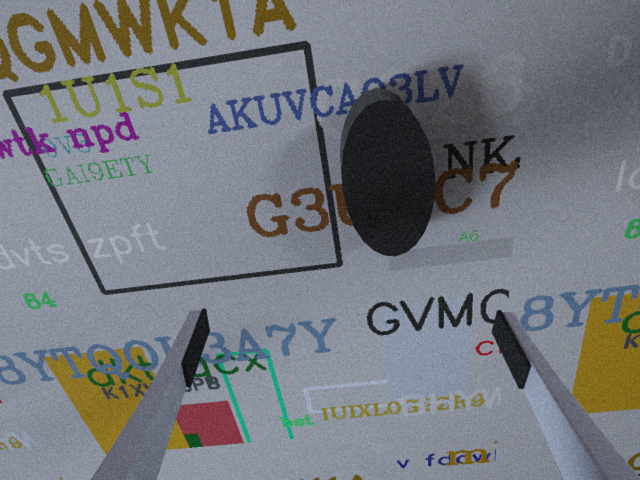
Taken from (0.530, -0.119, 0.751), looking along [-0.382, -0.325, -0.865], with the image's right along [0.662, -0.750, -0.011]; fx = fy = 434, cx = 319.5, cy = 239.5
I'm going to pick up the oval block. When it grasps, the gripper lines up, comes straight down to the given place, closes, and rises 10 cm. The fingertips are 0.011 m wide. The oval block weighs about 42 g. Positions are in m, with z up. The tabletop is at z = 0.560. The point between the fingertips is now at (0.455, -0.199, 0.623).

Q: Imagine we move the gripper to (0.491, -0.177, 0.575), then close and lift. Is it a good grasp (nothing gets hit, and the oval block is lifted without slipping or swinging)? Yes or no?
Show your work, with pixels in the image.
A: Open fingertips: (239, 170) and (492, 171)
Their height above the table: 0.015 m
Way in: clear.
The fingers overlap it by 0.007 m from their tips.
Width at the pads: 0.038 m
Once gripped, the pads press on it head-on.
Weight: about 42 g
Center of mass: (385, 175), 0.003 m horizontally from the middle of where it's gripped
The pads can hold that.
Answer: Yes

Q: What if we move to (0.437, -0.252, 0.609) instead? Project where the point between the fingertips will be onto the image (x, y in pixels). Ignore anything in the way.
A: (405, 381)

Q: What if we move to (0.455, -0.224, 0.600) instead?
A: (388, 313)
